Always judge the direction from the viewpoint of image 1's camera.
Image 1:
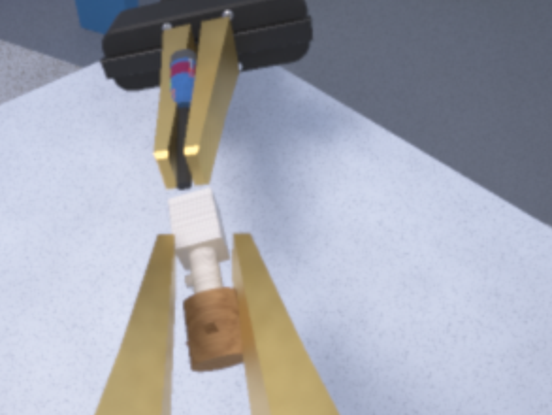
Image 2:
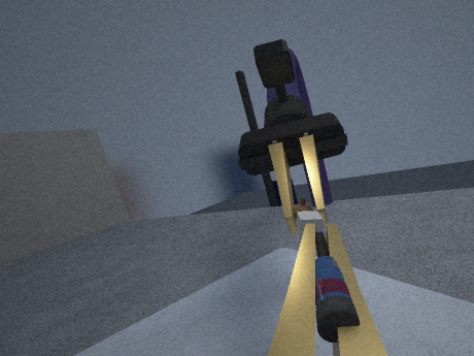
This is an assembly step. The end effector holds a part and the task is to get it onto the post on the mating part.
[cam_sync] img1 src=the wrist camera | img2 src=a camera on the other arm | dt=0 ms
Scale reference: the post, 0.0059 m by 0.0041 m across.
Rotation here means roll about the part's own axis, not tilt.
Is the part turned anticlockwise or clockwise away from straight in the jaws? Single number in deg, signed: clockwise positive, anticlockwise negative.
-15
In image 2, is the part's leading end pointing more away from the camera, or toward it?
toward
